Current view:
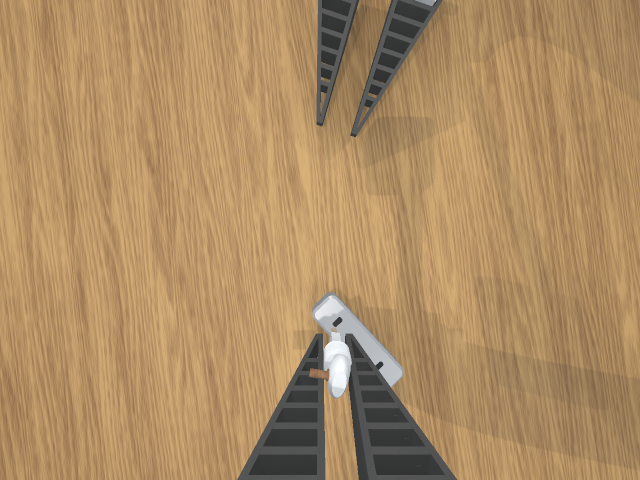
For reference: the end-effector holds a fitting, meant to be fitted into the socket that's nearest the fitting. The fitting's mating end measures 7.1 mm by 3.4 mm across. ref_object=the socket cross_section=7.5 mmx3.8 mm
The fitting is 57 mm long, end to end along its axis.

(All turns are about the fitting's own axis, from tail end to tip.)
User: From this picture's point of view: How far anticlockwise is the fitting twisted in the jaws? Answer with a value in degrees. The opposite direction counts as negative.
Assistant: -10.3

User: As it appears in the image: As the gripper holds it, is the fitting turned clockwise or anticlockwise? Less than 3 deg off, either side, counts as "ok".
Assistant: Clockwise
